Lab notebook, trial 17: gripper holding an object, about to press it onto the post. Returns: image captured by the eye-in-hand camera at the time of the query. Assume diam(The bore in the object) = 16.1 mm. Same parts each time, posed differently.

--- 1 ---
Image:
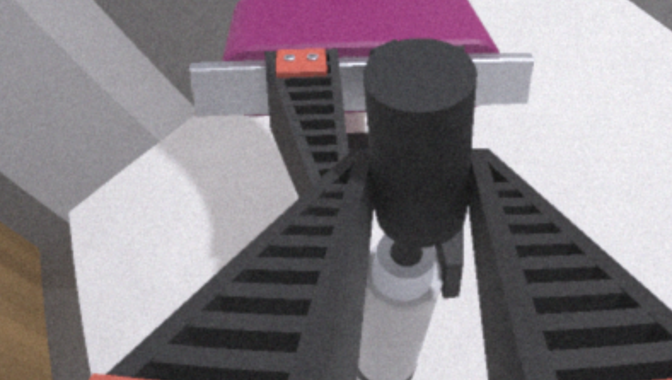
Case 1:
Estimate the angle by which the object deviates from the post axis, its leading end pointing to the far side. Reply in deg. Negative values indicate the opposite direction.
-5
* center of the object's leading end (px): [421, 210]

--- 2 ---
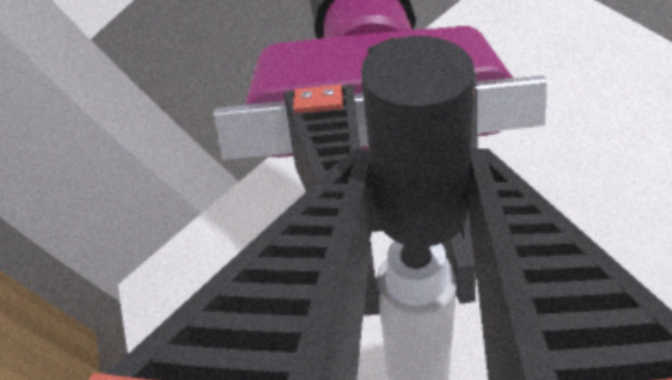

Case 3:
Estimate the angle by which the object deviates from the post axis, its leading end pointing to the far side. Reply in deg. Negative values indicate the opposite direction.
-2
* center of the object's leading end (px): [421, 211]

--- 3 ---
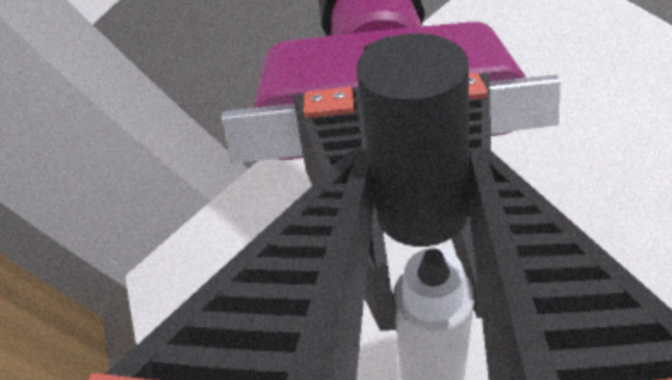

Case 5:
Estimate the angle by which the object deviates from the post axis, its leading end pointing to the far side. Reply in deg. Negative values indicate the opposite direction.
-6
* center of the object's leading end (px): [422, 212]

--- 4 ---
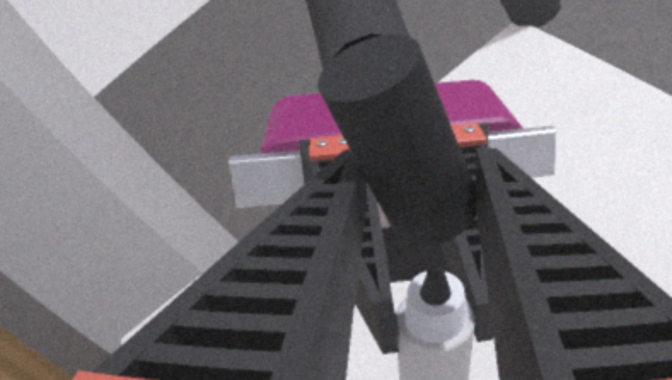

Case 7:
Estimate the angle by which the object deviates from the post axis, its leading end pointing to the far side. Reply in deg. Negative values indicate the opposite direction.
0
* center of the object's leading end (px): [435, 211]

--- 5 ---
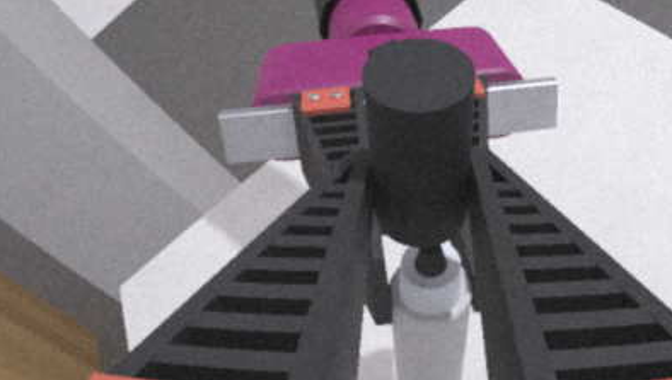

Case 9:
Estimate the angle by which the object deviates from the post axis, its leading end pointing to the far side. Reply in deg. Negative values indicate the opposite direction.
0
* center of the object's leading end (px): [421, 210]

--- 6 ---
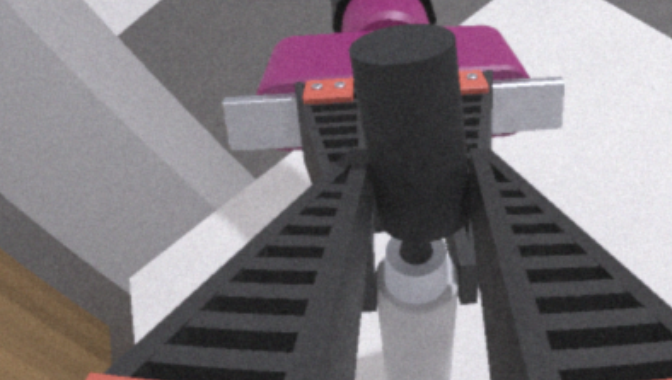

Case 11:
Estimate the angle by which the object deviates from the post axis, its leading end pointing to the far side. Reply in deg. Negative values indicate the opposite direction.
-16
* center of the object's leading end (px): [425, 214]

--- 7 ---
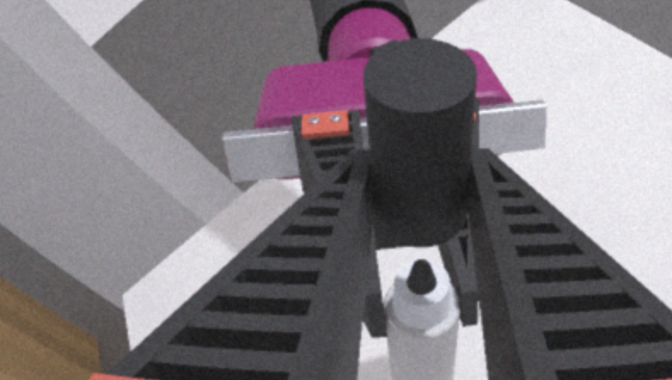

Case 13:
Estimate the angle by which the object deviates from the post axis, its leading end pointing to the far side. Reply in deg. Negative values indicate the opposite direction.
1
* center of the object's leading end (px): [421, 210]
